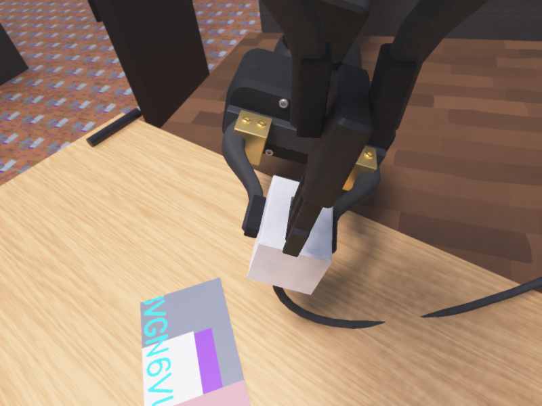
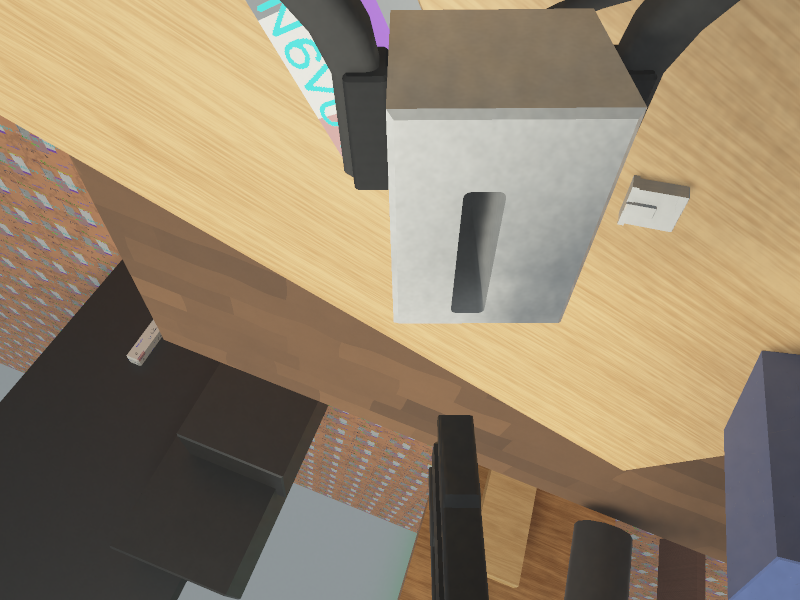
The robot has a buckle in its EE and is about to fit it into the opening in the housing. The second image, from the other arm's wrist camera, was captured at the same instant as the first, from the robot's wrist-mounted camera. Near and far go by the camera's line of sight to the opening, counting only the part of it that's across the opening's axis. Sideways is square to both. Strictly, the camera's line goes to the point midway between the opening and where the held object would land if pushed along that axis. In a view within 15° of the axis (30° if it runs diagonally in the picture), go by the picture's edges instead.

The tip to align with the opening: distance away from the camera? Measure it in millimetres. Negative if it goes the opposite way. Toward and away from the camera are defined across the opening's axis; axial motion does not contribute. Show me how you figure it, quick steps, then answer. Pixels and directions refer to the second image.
The second image: tip at [448, 446], opening at [475, 260]
The first image: tip at [294, 227], opening at [294, 218]
Let g be the gap along the axis, d the offset away from the second image's camera, and s the offset to the right in the second image
s ≈ -5.9 mm
In the second image it looks 27.1 mm out along the axis: 0.74 g + 0.67 d + 0.04 s = 27.1
In the first image it looks -2.6 mm out along the axis: 0.69 g - 0.68 d + 0.23 s = -2.6
Solving: g = 18.4 mm, d = 20.5 mm
Answer: -20.5
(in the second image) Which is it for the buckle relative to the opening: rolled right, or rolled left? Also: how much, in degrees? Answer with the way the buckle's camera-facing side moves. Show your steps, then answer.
Across its tip, its midline runs from [432, 446] to [464, 447]
Matched to the opening, that would run from [432, 446] to [464, 446]
So it's rolled about 2° right
Answer: right, 2°
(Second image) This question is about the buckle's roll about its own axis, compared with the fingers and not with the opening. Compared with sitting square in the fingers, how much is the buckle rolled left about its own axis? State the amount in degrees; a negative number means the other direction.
-6
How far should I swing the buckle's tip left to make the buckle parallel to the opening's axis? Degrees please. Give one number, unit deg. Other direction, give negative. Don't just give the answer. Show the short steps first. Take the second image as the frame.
Tip at [448, 446]
10 mm back along its center line: [452, 516]
If it were straight, that would be at [452, 517]
The difference has a component of 0.0 px right
At about 7.31 px/mm, that's 0.0 / 7.31 = 0.0 mm
Its rear end leans asin(0.0 / 10) = 0° that way
Answer: 0
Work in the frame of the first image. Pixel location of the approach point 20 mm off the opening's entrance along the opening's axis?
[310, 182]
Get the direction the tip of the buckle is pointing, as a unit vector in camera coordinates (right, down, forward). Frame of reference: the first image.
[-0.23, 0.67, 0.71]
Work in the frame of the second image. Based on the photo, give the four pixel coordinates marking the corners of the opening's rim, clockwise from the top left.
[463, 192], [507, 191], [483, 312], [450, 312]
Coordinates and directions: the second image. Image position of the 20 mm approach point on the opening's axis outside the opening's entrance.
[489, 388]
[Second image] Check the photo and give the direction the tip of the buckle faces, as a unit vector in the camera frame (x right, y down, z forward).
[0.01, -0.78, 0.62]
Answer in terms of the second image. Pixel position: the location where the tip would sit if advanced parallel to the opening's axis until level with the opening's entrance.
[442, 344]
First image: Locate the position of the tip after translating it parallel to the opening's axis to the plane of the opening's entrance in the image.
[279, 260]
